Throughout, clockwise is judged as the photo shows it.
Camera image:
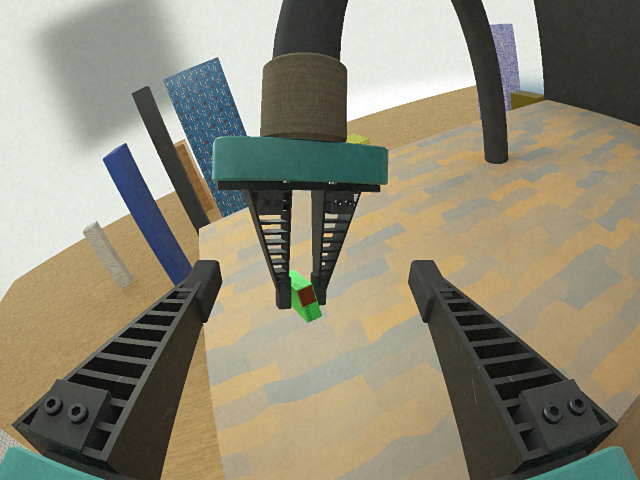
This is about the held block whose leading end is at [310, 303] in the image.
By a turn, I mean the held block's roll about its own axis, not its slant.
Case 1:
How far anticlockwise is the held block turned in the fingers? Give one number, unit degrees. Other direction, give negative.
+19
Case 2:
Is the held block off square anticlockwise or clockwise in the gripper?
Anticlockwise
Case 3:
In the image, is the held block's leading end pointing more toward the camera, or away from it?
Toward
